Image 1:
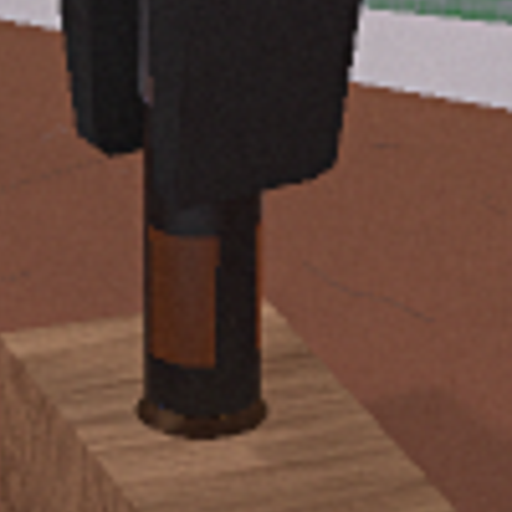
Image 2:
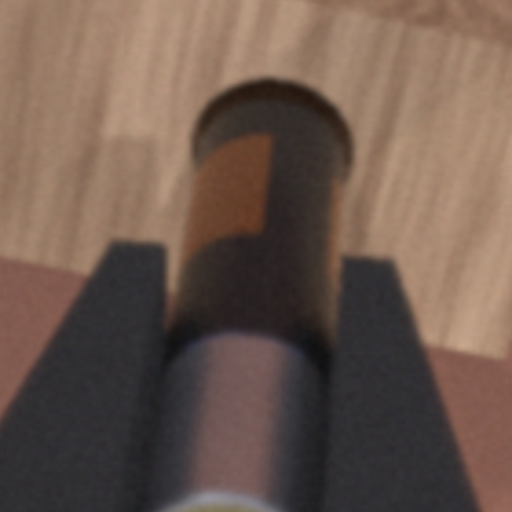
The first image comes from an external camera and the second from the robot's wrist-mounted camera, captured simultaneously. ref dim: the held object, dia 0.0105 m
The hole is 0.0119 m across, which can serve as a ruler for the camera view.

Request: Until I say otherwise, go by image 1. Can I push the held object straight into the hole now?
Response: Yes. It's lined up and straight, so push it straight in.
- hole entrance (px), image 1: (202, 410)
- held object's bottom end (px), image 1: (202, 393)
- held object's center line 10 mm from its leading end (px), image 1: (202, 292)
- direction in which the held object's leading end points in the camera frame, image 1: [-0.02, 0.87, 0.48]
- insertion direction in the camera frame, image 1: [-0.03, 0.88, 0.48]
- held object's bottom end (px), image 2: (271, 163)
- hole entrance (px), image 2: (272, 151)
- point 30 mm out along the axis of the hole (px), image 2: (243, 403)
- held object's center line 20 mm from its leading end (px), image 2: (252, 322)
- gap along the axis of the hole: 1.6 mm
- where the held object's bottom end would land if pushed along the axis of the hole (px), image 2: (272, 151)
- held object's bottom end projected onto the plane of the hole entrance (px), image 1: (202, 410)
